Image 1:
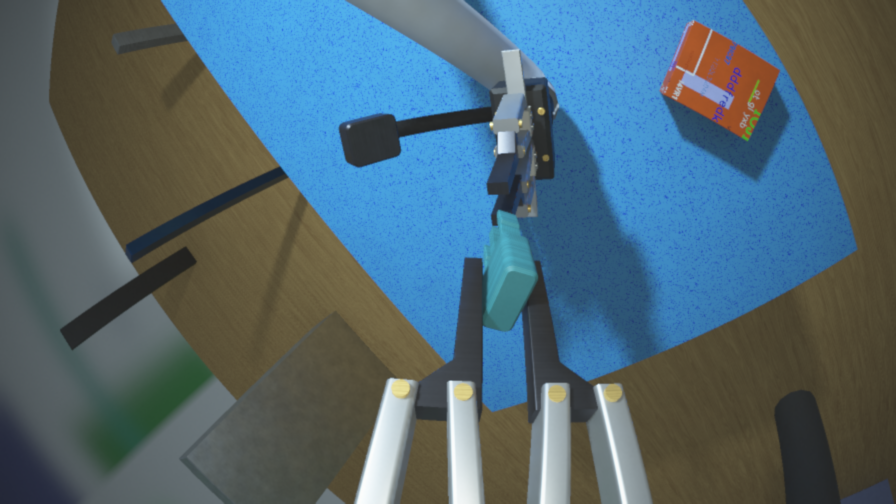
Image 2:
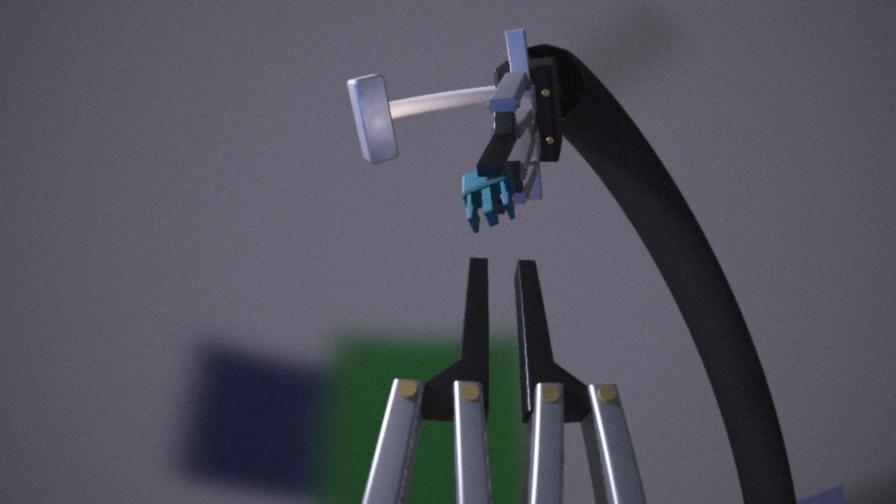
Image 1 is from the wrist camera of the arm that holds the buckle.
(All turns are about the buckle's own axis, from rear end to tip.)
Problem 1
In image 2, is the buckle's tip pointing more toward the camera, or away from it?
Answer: Toward
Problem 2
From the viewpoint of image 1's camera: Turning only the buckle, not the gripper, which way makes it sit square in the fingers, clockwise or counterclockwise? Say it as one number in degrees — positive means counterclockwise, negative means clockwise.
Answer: +15
